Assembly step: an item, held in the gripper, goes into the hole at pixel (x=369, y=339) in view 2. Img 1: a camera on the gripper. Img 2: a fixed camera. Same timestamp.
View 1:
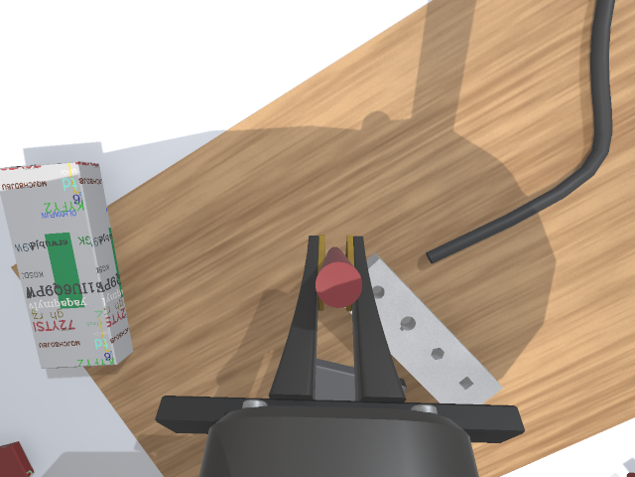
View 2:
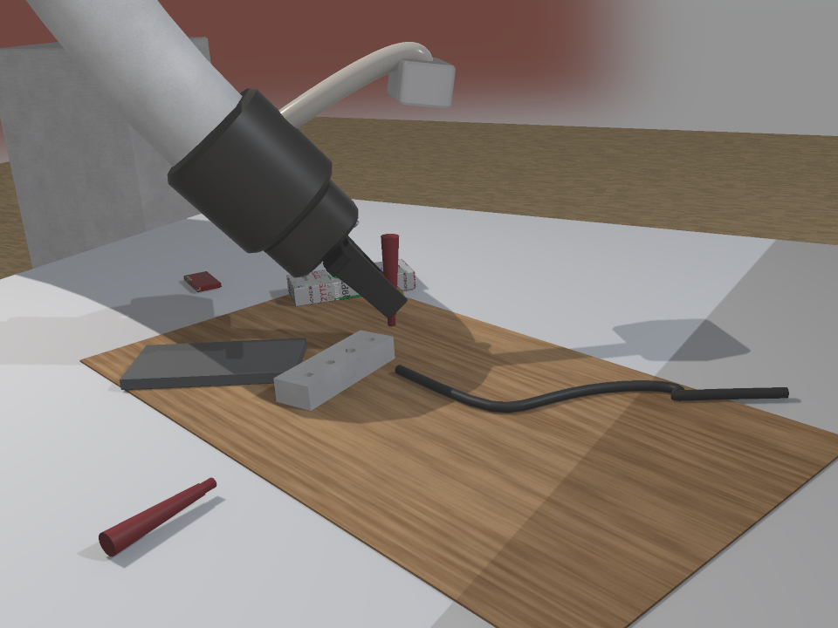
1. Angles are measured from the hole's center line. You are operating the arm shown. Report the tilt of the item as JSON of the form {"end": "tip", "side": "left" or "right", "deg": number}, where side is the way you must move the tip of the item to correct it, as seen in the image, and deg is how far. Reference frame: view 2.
{"end": "tip", "side": "right", "deg": 3}
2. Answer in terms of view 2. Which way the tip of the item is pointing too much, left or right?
It points too much to the left.
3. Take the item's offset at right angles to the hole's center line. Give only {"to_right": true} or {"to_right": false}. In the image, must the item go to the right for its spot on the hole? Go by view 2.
{"to_right": false}
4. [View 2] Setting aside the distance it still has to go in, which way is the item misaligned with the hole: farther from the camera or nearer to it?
Farther
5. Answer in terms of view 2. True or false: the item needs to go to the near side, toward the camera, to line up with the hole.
True
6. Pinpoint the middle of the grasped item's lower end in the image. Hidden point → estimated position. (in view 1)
(334, 252)
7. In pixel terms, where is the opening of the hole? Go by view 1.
(377, 292)
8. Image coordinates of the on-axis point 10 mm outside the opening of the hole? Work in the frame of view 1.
(381, 300)
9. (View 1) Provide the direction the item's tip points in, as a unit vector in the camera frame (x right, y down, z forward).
[0.03, -0.12, 0.99]
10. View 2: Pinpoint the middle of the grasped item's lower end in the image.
(391, 325)
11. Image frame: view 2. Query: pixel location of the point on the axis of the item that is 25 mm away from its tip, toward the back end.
(390, 286)
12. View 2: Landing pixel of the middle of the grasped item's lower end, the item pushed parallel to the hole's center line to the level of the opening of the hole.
(391, 325)
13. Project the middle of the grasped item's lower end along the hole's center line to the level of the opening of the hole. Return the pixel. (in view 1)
(334, 252)
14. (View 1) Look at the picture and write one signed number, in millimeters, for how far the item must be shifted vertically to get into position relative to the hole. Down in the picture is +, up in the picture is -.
+16.5 mm
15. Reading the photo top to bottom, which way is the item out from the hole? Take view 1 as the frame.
Toward the top
